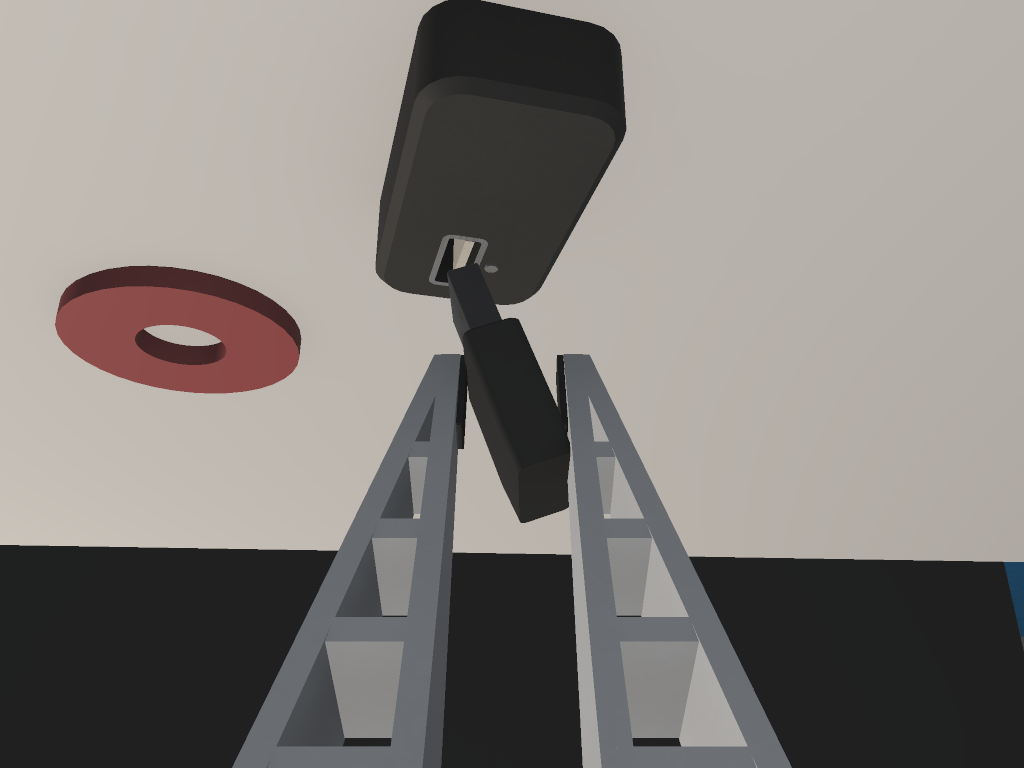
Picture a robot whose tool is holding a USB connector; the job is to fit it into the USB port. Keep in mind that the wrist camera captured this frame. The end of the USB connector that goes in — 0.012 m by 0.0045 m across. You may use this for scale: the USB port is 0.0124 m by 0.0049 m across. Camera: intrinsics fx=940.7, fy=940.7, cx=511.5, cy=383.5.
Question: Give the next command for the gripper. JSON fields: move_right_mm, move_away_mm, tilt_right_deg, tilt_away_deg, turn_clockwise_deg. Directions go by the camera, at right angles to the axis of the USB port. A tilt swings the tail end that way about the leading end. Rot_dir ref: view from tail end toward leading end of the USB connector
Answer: {"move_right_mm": -1.2, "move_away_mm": 5.1, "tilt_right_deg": -19, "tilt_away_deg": 9, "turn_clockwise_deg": 14}
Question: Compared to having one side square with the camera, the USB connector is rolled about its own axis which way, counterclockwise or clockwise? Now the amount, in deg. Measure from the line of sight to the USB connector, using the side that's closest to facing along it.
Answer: 10 deg clockwise
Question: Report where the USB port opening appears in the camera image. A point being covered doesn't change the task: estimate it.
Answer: (457, 262)
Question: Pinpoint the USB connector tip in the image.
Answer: (464, 292)
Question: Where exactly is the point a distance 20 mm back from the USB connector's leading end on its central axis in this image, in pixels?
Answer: (511, 406)
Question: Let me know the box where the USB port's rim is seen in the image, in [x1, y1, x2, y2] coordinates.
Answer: [434, 237, 482, 285]
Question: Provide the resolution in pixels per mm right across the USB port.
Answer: 6.6
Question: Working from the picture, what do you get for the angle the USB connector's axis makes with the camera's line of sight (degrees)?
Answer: 53
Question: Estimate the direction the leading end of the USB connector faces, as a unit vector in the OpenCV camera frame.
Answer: [-0.33, -0.80, 0.51]
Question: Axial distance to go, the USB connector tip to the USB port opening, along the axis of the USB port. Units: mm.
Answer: 8 mm
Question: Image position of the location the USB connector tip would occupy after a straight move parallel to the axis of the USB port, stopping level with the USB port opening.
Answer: (465, 243)
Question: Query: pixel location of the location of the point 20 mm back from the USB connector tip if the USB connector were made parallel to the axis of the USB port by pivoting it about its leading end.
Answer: (461, 422)
